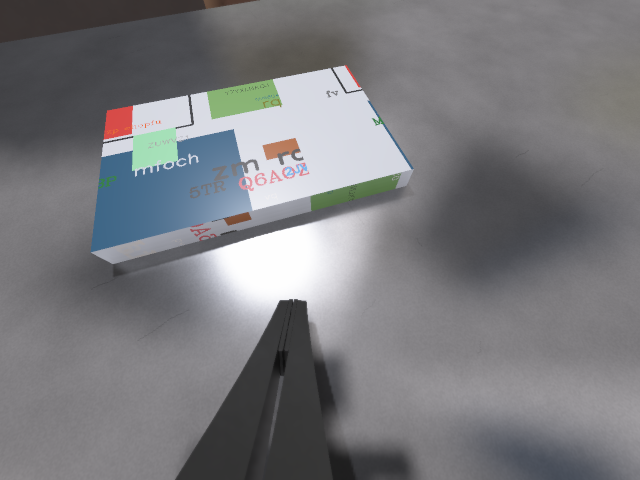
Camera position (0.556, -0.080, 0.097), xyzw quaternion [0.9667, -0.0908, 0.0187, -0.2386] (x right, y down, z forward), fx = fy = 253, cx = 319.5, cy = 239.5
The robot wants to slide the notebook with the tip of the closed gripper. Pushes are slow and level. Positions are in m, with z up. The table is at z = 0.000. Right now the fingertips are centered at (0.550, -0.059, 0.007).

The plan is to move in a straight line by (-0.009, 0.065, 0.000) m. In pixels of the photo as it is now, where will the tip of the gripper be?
(255, 173)

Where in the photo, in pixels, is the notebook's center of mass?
(250, 146)

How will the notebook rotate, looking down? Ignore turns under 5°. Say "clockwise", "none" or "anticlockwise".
none
